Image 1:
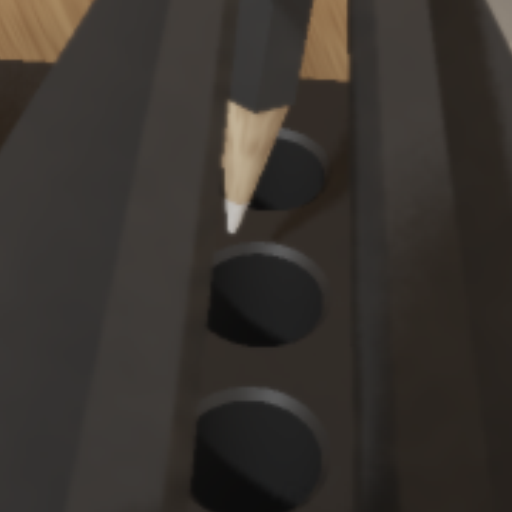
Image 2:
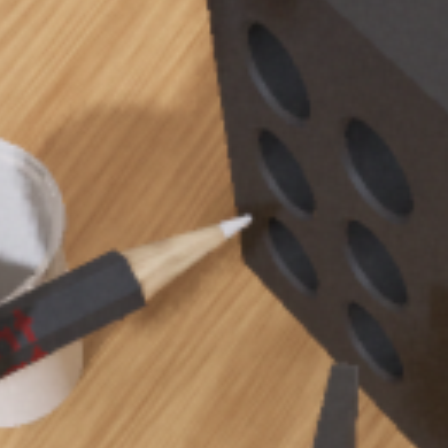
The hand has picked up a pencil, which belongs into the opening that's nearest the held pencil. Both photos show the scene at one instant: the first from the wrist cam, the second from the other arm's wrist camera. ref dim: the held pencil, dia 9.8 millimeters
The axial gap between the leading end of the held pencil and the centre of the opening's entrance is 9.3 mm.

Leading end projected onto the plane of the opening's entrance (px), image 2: (296, 188)
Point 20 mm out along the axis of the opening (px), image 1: (268, 158)
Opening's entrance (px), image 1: (260, 292)
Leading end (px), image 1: (232, 230)

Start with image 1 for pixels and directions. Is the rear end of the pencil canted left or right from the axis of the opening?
Right

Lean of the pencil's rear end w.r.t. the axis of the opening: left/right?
Right
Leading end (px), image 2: (250, 217)
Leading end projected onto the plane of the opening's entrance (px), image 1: (229, 291)
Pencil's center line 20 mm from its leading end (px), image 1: (255, 95)

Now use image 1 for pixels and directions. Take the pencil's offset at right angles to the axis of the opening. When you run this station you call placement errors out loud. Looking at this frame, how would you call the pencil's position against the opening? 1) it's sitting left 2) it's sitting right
1
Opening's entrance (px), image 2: (282, 174)

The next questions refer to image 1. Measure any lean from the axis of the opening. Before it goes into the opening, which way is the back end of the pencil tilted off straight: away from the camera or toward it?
The back end is tilted 2° toward the camera.

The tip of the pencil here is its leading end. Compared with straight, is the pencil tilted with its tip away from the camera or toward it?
It's tilted with its tip away from the camera.
